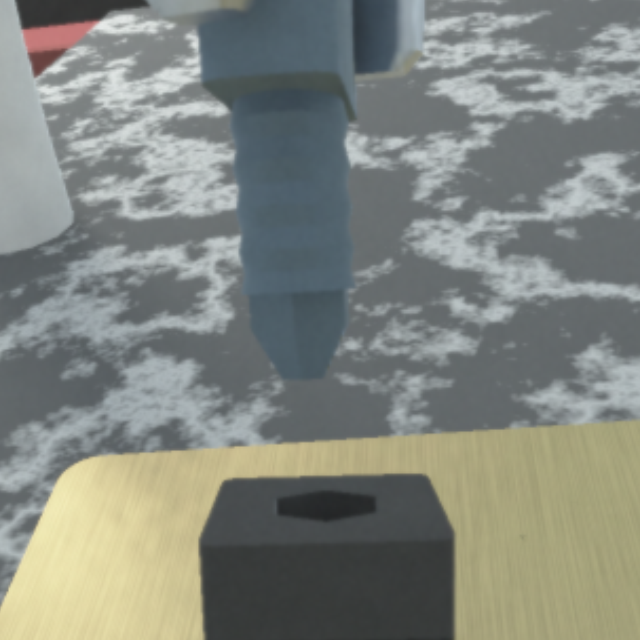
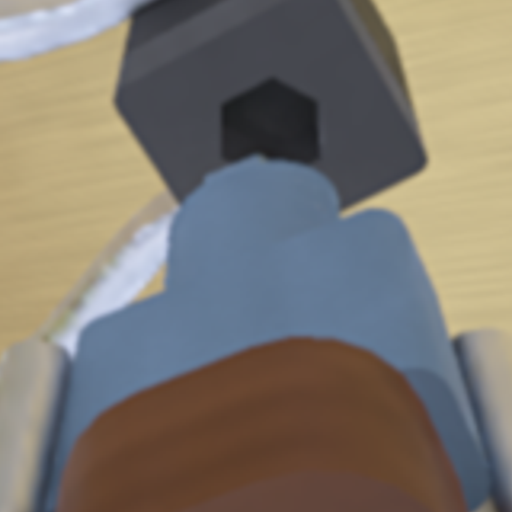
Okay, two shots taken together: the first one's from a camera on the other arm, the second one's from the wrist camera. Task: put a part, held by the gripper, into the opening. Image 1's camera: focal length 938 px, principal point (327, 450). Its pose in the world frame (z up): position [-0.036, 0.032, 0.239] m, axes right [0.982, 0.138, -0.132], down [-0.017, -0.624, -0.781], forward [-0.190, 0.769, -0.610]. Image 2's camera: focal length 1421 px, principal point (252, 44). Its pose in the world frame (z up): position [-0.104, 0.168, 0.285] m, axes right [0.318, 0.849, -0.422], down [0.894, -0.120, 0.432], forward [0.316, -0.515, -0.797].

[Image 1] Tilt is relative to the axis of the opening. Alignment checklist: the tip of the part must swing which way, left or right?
left
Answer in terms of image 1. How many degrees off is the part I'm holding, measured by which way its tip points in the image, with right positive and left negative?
1.7°
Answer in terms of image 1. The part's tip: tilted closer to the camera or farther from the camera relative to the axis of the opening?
closer
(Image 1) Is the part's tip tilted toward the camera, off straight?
Yes.
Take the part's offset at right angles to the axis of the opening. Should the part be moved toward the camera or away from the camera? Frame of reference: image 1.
away from the camera
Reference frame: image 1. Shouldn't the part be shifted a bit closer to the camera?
No
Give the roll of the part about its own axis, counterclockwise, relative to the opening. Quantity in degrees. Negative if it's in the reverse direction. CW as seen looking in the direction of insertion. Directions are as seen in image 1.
-5.7
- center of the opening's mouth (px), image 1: (326, 505)
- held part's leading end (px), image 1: (304, 377)
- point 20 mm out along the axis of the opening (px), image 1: (320, 296)
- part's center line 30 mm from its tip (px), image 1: (284, 33)
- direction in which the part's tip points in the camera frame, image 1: [0.05, 0.98, 0.18]
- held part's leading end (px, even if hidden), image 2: (250, 184)
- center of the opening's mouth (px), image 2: (271, 131)
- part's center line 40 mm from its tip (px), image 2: (263, 459)
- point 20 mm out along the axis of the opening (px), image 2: (276, 233)
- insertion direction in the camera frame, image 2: [-0.01, -0.37, 0.93]
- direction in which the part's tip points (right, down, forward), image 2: [-0.02, -0.33, 0.95]
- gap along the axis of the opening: 12.7 mm
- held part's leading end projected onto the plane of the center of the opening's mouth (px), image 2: (250, 123)
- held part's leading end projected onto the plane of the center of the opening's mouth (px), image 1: (308, 509)
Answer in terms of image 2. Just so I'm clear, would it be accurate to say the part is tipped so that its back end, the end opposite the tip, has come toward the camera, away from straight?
Yes
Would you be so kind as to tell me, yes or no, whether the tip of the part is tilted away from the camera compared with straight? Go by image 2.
Yes
